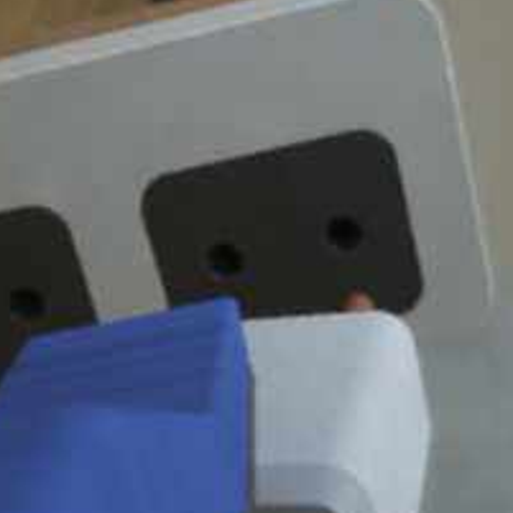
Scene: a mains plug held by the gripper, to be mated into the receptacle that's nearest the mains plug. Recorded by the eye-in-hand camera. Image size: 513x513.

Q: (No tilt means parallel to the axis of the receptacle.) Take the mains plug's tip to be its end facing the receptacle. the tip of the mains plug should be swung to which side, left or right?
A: left
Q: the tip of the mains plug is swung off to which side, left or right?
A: right
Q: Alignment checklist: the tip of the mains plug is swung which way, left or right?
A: right
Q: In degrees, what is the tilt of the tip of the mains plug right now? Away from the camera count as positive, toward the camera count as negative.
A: +3°
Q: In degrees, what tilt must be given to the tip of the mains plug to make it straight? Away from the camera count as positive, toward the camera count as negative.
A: -3°
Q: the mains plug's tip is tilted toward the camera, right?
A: no
